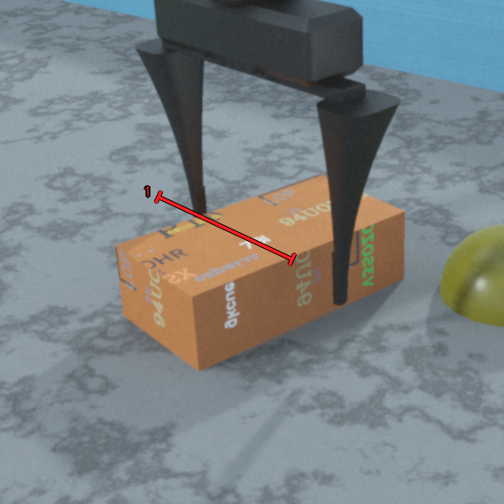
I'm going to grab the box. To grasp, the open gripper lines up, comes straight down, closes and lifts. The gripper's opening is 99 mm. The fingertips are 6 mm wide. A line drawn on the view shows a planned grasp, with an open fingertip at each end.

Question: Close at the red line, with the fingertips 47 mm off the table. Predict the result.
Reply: The fingers miss it, and close on air.
